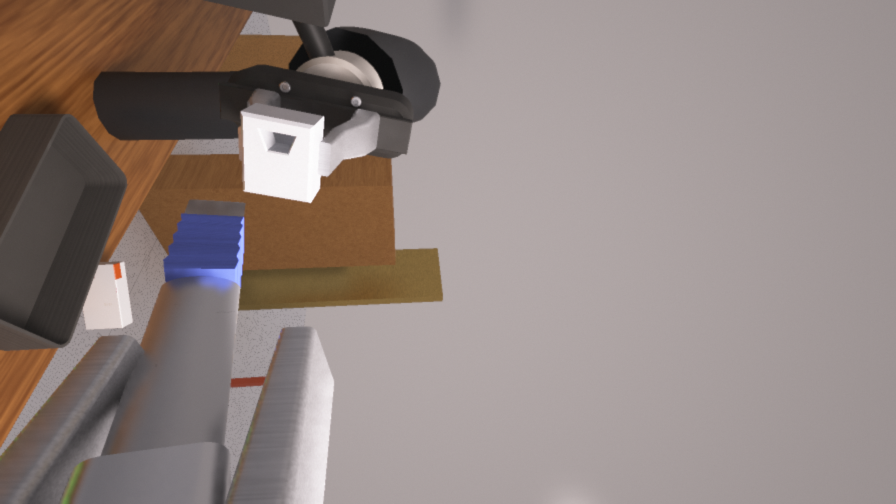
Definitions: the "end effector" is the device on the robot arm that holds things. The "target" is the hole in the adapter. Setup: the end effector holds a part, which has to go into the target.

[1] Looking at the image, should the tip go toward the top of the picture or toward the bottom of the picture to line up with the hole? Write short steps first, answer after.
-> Tip at [219, 211], hole at [277, 142]
Gap along the axis ≈ 63.3 mm
Pushed straight in, it lands at [297, 136]
Its miss has a component of 6.0 px toward the top of the picture
Scale that way ≈ 2.88 px/mm
Offset = 6.0 / 2.88 = 2.1 mm
Answer: down
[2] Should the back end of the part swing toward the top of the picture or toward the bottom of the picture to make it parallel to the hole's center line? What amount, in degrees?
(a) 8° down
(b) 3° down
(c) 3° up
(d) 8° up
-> c
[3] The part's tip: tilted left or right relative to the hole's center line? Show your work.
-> Tip at [219, 211]
50 mm back along its center line: [180, 380]
If it were straight, that would be at [38, 384]
The difference has a component of 122.0 px right
At about 8.21 px/mm, that's 122.0 / 8.21 = 14.9 mm
Its back end leans asin(14.9 / 50) = 17° that way, so its tip points left
Answer: left
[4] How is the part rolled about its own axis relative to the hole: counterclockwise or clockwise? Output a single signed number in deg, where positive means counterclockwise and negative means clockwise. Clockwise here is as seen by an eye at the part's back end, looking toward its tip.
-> -1
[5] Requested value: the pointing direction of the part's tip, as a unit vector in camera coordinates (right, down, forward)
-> [-0.33, -0.51, 0.79]
